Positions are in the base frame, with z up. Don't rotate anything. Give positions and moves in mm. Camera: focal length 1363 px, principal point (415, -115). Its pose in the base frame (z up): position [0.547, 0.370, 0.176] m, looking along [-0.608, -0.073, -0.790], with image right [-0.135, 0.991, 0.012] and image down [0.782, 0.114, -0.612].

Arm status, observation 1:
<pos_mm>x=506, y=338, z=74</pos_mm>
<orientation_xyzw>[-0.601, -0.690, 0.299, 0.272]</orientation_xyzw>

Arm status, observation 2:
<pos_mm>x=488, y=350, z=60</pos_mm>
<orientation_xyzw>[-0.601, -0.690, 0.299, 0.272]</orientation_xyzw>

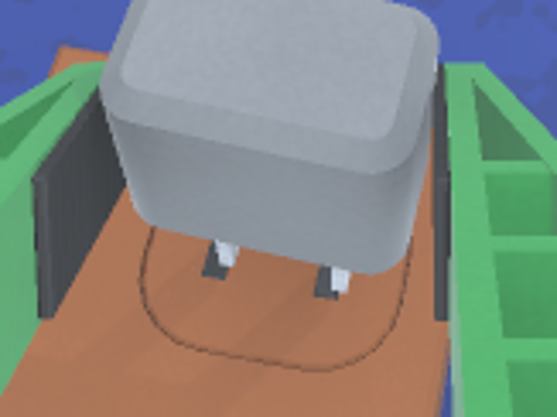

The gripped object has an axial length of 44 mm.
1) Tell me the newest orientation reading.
[-0.601, -0.690, 0.299, 0.272]
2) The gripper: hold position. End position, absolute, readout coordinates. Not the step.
x=488, y=350, z=60
